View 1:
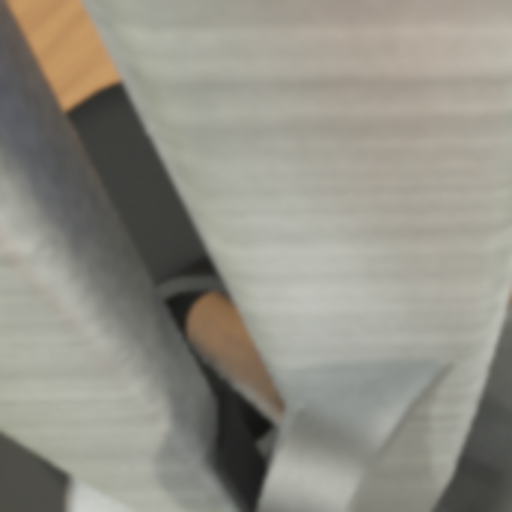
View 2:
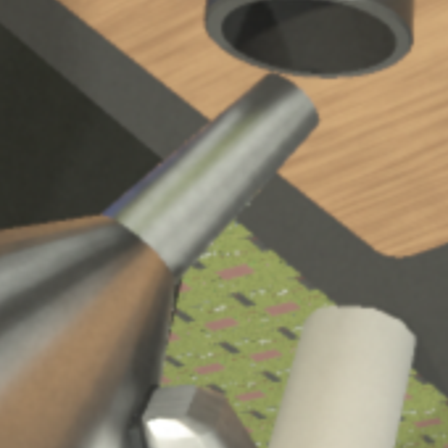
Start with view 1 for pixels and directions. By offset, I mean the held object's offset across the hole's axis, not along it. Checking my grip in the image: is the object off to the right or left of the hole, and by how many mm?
Right, 3.0 mm
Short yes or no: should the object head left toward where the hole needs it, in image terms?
Yes
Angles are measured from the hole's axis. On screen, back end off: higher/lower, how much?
Lower, 15°
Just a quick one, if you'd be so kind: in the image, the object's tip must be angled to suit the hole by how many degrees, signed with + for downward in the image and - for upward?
+15°
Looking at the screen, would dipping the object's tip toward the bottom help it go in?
Yes
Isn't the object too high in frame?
Yes
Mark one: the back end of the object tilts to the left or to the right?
right
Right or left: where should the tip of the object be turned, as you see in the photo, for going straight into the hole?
right
